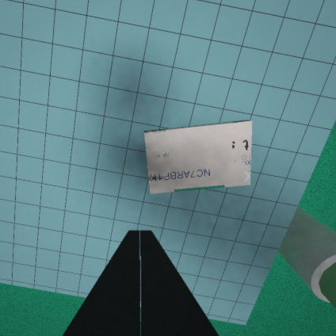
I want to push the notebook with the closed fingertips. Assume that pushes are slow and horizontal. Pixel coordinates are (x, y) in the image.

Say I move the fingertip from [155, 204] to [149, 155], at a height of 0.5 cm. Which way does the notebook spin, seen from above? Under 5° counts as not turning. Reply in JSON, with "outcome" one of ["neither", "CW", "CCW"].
{"outcome": "CW"}
